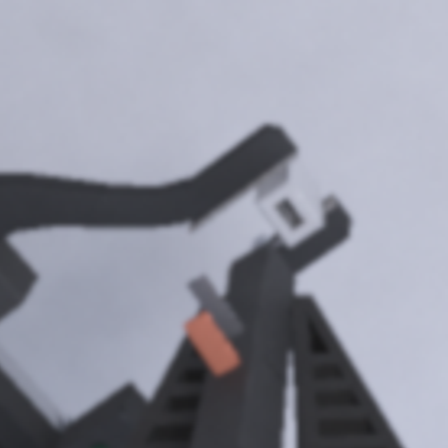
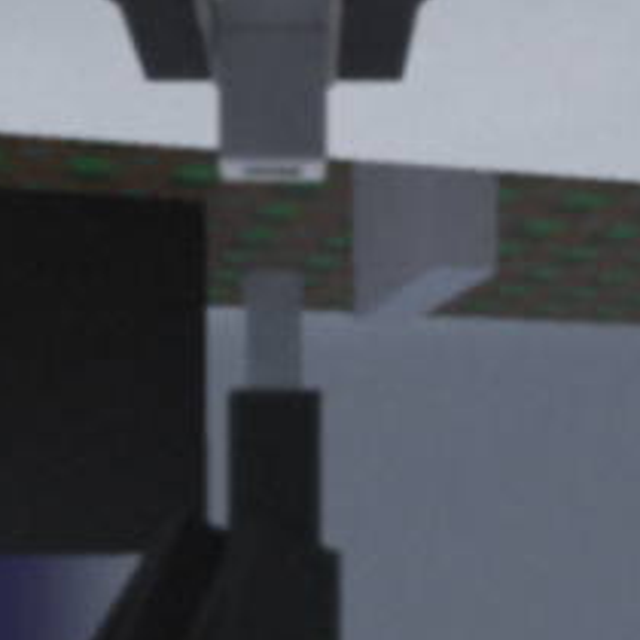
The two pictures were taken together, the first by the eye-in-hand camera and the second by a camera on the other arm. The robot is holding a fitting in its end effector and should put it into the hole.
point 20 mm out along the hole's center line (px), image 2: (272, 390)
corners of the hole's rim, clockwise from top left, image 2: (243, 167), (302, 168), (301, 175), (244, 175)
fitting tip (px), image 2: (273, 274)
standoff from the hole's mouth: 10.1 mm
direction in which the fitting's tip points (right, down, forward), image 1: [0.01, -0.34, 0.94]
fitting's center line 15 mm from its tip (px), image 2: (273, 444)
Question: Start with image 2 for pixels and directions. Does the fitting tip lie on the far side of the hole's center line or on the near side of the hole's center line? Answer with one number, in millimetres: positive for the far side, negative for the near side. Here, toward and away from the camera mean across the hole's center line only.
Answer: -4.2
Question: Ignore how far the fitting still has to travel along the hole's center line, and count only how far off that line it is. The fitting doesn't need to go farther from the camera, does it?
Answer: Yes, it does.
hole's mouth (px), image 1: (289, 214)
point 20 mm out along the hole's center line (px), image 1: (288, 254)
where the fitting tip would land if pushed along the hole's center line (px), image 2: (273, 159)
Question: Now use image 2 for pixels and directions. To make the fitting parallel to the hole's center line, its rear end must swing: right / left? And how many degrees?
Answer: left, 0.1 deg
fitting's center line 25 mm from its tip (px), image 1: (258, 309)
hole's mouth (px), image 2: (272, 171)
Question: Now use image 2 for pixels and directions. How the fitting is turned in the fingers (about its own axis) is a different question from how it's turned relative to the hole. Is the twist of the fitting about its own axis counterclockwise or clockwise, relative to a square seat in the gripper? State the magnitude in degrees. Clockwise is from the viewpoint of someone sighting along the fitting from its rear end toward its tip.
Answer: counterclockwise, 30.6 deg
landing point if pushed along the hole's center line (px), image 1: (268, 228)
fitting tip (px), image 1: (267, 248)
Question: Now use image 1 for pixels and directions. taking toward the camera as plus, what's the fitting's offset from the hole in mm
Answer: -2.5 mm
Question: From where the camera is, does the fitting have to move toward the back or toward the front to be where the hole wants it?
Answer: front
